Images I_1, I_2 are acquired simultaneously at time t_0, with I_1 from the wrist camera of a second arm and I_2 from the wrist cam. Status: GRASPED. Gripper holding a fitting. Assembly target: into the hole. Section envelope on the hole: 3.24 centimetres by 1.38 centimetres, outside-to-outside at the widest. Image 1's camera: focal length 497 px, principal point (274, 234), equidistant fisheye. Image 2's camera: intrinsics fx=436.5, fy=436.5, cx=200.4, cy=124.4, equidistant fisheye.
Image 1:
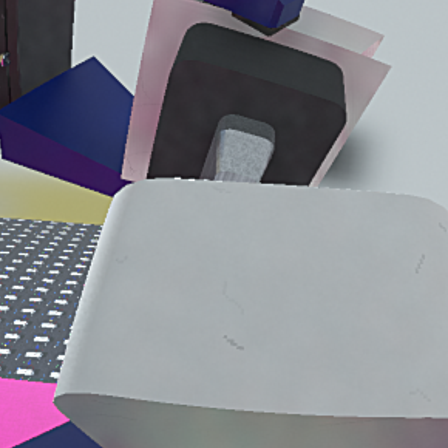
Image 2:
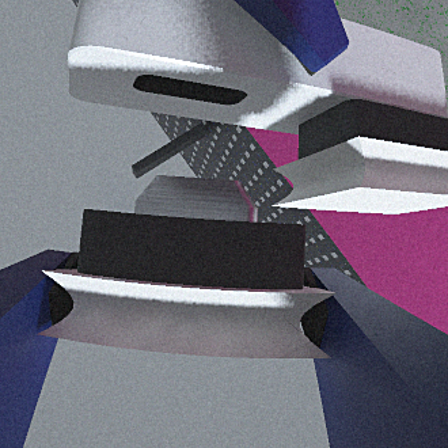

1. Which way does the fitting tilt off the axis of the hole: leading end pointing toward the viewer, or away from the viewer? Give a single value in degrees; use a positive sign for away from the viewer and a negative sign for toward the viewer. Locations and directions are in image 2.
0.6
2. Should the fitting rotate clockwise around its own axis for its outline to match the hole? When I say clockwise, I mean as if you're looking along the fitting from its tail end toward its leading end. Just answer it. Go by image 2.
yes
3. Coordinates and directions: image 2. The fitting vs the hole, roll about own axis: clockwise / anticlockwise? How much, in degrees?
17.5 degrees anticlockwise
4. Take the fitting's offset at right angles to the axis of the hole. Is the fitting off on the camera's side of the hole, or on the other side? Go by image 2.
the camera's side
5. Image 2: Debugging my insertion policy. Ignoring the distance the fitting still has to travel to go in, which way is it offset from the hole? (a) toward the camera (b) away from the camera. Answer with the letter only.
a
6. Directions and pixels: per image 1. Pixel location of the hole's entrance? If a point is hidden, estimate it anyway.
(250, 325)
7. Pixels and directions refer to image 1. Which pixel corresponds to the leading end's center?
(224, 208)
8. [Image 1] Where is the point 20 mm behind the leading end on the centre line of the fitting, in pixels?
(235, 141)
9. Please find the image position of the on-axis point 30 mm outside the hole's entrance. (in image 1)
(264, 192)
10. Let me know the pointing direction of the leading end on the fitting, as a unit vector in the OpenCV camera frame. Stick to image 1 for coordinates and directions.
[-0.05, 0.80, -0.60]
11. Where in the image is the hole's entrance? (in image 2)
(190, 90)
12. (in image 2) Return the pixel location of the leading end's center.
(198, 180)
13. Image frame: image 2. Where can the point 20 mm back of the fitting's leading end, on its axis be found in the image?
(192, 259)
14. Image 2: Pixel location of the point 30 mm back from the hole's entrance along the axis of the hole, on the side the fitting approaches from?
(182, 195)
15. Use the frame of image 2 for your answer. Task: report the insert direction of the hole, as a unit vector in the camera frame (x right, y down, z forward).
[0.07, -0.96, 0.28]
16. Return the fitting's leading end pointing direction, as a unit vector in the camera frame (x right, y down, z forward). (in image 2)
[0.07, -0.95, 0.29]
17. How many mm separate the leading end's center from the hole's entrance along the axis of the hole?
26.7 mm
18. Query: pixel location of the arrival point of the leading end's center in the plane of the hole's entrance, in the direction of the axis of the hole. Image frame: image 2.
(205, 82)
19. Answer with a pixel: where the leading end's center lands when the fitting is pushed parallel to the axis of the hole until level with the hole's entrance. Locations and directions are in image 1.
(206, 327)
